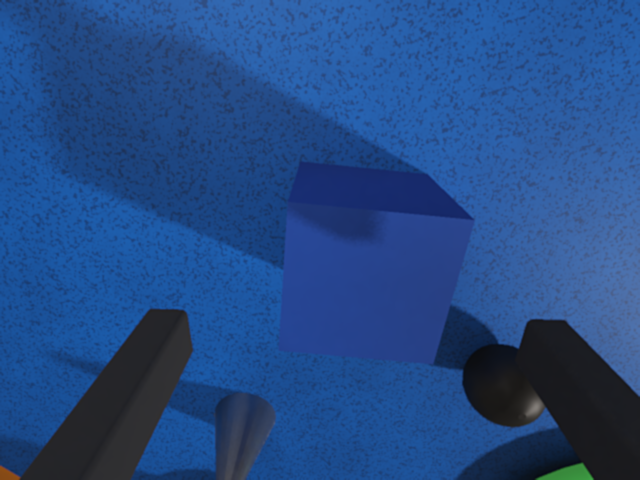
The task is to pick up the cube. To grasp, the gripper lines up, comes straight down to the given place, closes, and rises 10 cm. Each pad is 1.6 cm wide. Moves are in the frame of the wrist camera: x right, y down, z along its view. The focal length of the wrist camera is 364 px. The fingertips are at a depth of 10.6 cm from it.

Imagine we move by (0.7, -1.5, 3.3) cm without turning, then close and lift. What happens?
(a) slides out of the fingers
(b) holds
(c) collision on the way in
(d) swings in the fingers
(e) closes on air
b
